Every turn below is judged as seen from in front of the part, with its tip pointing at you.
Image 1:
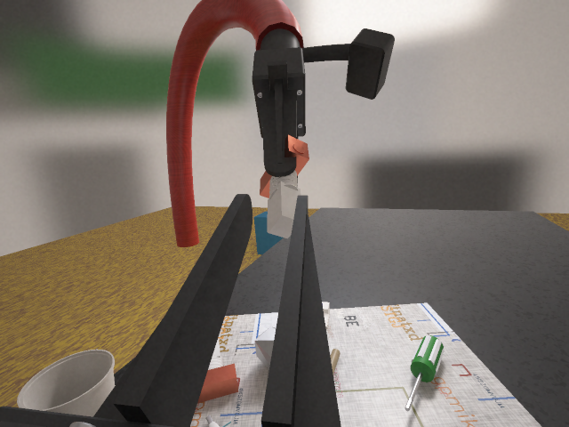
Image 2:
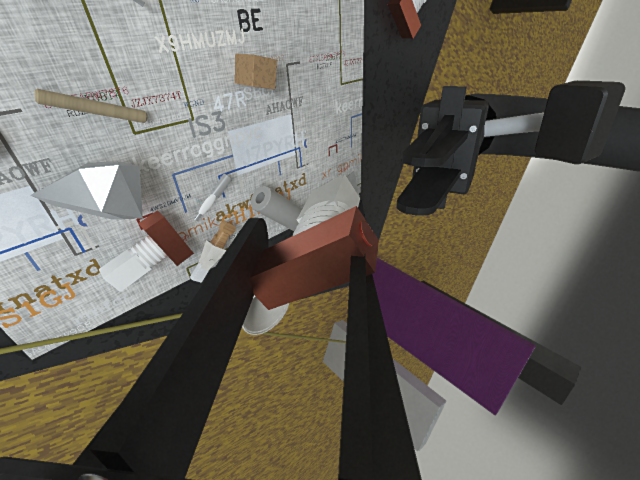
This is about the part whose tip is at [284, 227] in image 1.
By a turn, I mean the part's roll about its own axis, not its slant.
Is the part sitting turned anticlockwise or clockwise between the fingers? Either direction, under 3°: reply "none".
Clockwise
